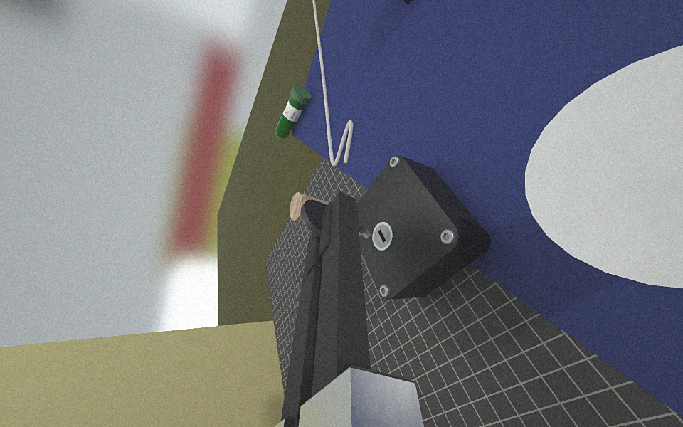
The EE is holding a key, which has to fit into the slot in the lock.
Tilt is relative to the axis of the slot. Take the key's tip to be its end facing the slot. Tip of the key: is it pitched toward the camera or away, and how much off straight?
Away, 8°

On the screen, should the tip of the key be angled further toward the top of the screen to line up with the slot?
Yes

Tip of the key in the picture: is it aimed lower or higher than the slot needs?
lower

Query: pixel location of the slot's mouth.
x=381, y=236

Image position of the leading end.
x=368, y=234

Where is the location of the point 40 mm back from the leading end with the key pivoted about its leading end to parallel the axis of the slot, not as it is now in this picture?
x=307, y=226

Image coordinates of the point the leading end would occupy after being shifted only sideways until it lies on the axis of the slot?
x=368, y=234

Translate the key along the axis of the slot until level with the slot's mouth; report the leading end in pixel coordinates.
x=381, y=235

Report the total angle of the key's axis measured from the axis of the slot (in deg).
10 degrees
